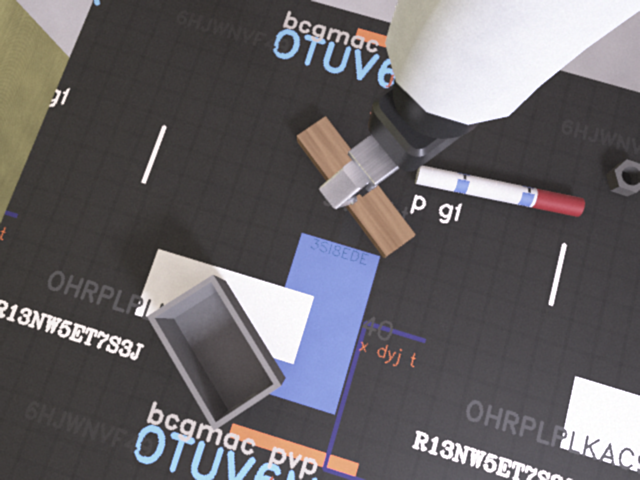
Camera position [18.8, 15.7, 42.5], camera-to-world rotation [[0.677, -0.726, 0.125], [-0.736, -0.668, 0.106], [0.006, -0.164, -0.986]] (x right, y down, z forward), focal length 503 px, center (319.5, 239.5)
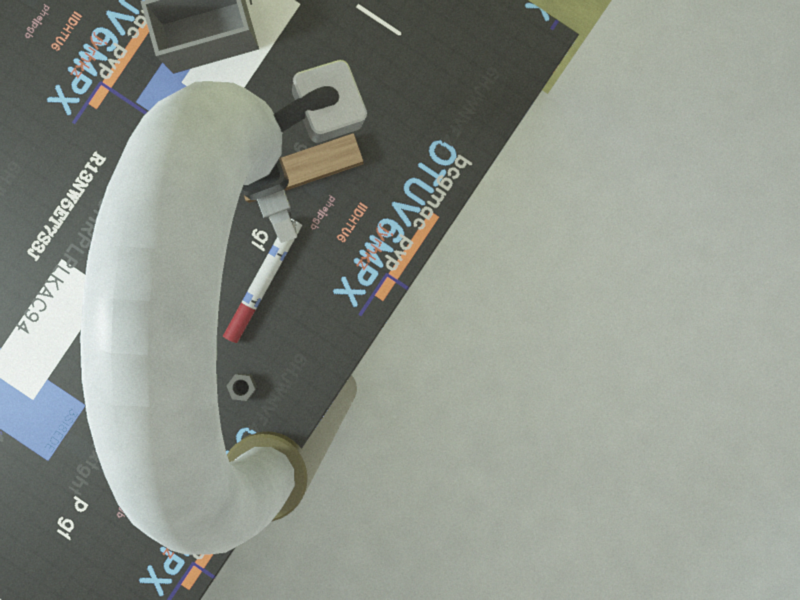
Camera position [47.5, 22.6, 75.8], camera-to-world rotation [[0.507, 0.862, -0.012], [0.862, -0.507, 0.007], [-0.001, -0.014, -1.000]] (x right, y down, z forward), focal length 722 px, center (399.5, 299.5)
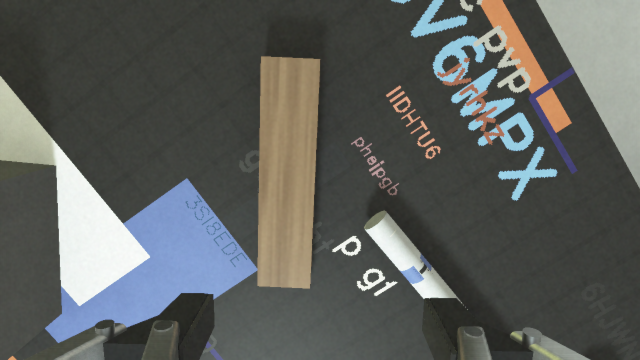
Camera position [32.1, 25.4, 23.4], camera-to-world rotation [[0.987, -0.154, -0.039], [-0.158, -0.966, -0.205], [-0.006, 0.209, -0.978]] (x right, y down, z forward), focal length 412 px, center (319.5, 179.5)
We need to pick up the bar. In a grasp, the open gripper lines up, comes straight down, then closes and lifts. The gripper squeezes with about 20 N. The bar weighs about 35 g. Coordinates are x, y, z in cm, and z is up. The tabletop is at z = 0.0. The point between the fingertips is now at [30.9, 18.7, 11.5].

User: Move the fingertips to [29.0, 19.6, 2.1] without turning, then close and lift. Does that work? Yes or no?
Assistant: No

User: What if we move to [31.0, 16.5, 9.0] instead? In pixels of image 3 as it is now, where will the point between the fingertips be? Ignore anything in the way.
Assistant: [331, 329]

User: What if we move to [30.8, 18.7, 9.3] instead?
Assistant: [316, 280]

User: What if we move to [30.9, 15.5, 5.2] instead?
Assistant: [330, 303]

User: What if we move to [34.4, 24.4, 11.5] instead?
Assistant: [409, 115]

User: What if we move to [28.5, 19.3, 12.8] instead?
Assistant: [230, 329]

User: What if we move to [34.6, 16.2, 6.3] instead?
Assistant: [409, 290]

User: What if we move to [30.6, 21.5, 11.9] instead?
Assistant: [293, 234]
